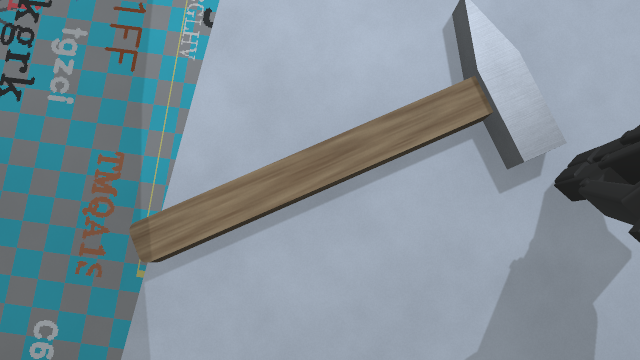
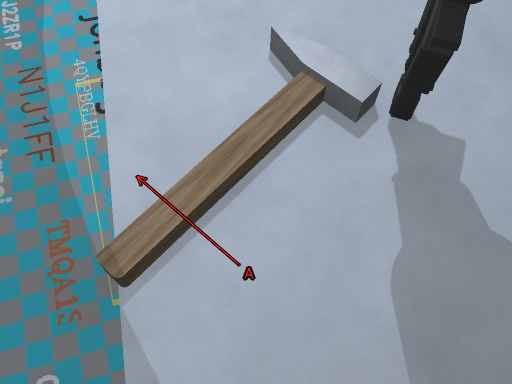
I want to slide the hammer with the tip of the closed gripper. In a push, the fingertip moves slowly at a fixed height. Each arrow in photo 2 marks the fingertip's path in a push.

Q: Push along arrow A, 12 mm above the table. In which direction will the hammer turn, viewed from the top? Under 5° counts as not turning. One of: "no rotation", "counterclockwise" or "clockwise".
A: clockwise
